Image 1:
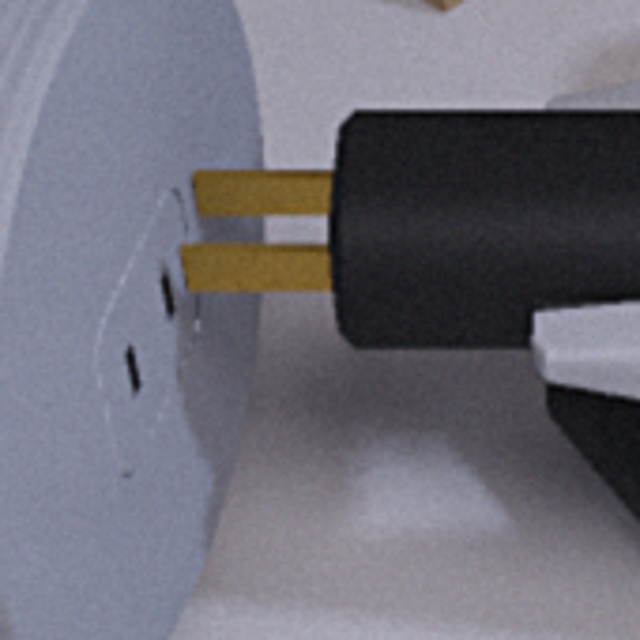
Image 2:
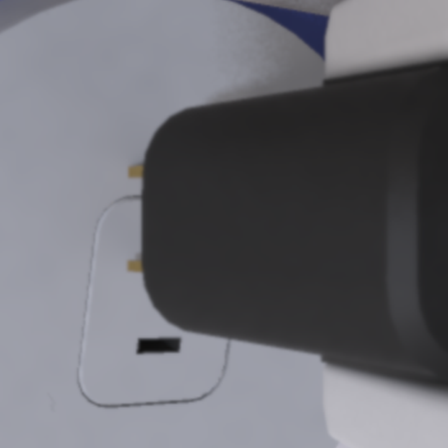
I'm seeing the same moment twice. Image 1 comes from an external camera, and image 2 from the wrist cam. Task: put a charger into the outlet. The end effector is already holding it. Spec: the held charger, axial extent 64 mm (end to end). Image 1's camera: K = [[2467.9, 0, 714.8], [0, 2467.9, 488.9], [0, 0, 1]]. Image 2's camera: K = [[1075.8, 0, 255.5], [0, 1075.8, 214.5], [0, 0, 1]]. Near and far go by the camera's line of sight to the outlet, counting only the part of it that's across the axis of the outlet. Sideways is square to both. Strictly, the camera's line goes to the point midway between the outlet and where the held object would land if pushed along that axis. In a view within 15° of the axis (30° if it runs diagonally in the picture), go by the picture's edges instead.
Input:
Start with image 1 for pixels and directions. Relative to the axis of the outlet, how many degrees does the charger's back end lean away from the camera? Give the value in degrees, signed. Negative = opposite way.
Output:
+8

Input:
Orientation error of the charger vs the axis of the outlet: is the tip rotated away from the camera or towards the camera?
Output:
towards

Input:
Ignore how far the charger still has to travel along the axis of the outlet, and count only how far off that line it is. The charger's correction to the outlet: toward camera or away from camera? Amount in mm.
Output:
Toward camera, 4.9 mm.

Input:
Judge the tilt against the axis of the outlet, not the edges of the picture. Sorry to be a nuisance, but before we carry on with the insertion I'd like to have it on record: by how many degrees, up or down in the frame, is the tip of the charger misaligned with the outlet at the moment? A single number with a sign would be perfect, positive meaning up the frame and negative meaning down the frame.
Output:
-8°

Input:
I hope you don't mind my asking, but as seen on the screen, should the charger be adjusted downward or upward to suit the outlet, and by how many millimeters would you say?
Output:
Downward, 12.5 mm

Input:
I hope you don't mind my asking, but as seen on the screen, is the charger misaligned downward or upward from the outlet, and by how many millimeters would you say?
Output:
Upward, 12.5 mm
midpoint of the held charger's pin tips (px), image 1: (188, 230)
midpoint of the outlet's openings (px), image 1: (150, 332)
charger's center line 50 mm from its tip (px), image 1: (610, 229)
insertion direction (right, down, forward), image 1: [-0.99, -0.13, 0.10]
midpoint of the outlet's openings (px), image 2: (164, 302)
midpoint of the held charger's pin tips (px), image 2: (146, 219)
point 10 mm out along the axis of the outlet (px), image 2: (199, 321)
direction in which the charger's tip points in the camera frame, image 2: [-0.57, 0.00, 0.82]
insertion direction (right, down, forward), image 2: [-0.55, -0.19, 0.82]
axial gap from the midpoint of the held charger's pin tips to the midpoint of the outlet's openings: 0.15 cm
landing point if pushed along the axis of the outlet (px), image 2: (142, 217)
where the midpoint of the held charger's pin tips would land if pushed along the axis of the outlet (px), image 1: (176, 228)

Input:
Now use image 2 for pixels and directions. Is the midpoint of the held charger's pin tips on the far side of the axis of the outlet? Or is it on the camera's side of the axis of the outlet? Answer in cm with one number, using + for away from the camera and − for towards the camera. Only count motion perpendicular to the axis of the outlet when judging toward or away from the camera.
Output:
-0.95

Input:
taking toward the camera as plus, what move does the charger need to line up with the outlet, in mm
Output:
-9.5 mm
